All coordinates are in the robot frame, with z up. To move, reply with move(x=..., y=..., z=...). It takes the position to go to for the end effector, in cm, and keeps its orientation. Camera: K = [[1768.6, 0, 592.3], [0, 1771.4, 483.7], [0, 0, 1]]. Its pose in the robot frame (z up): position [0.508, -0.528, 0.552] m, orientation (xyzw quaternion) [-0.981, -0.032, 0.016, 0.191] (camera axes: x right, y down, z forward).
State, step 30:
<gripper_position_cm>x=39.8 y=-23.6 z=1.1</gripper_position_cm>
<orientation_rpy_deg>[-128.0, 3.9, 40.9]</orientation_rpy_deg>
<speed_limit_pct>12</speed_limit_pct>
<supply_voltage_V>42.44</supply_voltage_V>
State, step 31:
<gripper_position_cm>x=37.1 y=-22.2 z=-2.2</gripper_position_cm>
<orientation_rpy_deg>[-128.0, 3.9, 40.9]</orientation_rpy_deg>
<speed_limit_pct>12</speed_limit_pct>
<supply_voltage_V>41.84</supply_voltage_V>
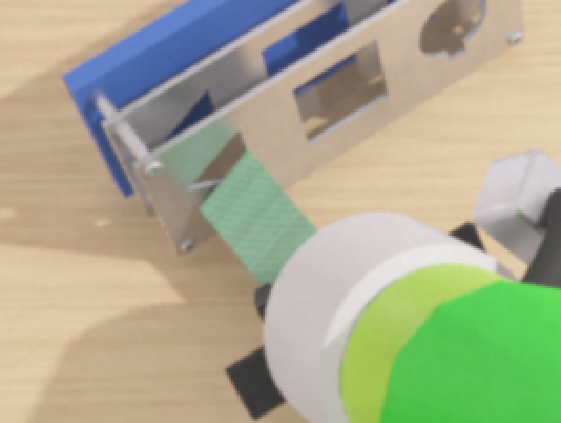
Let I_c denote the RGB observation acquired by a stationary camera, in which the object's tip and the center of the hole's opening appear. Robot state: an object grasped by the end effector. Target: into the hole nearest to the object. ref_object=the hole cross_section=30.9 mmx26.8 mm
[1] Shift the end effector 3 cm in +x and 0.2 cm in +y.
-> move(x=40.1, y=-22.0, z=-2.2)
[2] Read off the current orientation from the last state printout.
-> [-128.0, 3.9, 40.9]
